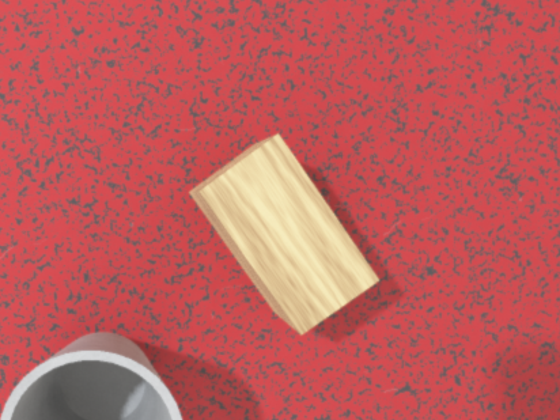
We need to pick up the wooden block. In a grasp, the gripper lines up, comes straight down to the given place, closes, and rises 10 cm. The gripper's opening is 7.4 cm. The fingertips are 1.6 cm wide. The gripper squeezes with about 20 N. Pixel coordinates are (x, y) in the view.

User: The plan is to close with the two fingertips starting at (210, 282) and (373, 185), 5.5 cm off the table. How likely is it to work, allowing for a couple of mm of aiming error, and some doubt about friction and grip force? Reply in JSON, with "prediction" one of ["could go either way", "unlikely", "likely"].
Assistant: {"prediction": "could go either way"}
